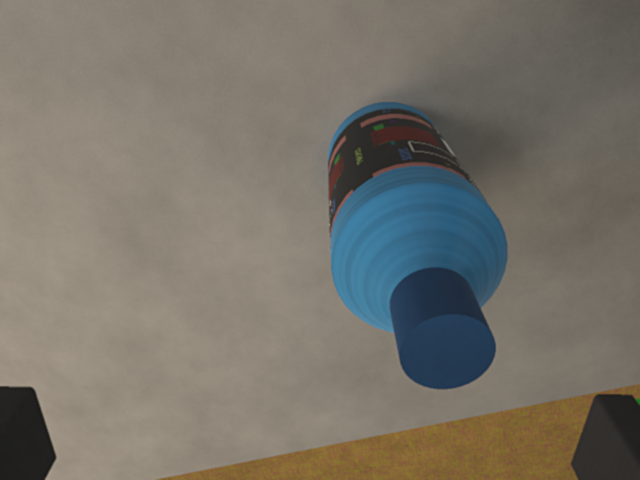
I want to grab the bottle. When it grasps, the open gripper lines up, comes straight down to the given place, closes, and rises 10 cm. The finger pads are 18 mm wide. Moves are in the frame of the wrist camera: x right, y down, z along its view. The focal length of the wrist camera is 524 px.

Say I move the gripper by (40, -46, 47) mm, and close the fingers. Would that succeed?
No.

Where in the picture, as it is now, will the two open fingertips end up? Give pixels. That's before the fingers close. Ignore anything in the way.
(266, 212) and (636, 217)
